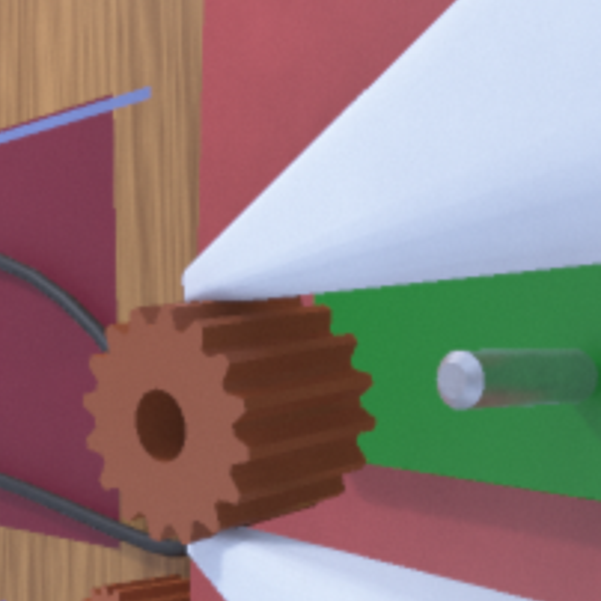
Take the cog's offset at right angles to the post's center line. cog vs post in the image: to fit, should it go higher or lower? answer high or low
high
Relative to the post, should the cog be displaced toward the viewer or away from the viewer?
Toward the viewer
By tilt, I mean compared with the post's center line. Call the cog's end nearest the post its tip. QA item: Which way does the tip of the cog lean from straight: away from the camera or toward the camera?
The tip leans 5° away from the camera.
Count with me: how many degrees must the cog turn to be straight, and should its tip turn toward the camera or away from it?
5 degrees, toward the camera.
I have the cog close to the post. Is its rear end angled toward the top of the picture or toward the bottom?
Bottom
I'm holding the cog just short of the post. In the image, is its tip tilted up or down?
Up
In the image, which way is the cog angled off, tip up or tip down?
Tip up
